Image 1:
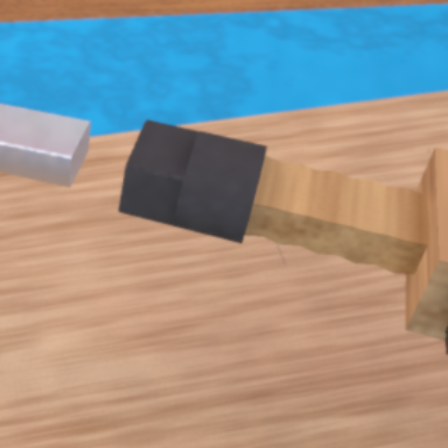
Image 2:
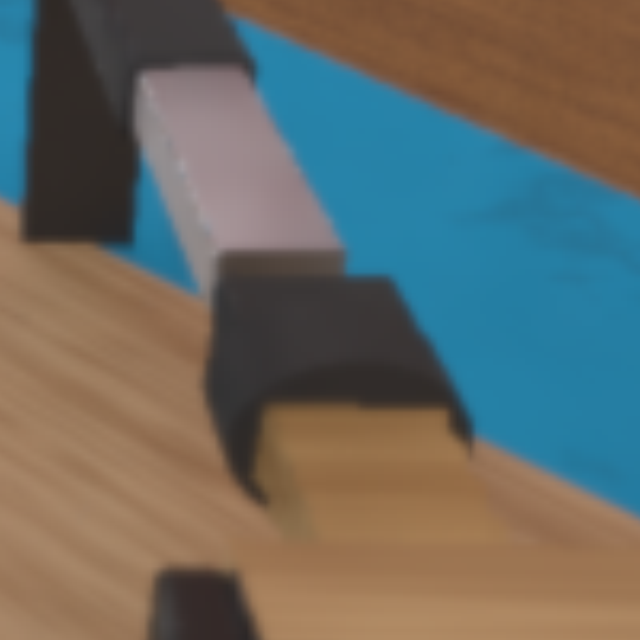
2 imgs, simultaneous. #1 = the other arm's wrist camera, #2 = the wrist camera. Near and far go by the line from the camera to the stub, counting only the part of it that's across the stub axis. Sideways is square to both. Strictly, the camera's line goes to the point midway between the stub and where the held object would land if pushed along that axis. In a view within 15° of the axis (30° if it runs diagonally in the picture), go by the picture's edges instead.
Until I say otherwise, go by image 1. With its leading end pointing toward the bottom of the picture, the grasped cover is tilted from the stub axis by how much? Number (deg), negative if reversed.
-2

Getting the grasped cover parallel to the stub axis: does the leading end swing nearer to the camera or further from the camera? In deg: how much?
further, 2°

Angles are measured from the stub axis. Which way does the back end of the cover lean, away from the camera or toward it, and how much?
Away from the camera, 2 degrees.
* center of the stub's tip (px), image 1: [80, 154]
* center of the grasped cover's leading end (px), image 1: [132, 165]
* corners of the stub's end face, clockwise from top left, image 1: [90, 120], [88, 151], [69, 189], [71, 157]
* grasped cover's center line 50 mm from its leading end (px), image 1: [378, 224]
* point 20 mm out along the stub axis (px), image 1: [172, 173]
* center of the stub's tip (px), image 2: [278, 285]
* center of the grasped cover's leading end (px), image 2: [297, 327]
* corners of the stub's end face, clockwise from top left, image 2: [216, 250], [348, 249], [338, 319], [209, 320]
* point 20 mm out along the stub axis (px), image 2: [314, 361]
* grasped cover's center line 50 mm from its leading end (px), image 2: [407, 580]
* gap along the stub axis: 11 mm
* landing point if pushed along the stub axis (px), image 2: [277, 285]
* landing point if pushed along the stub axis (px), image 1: [80, 154]
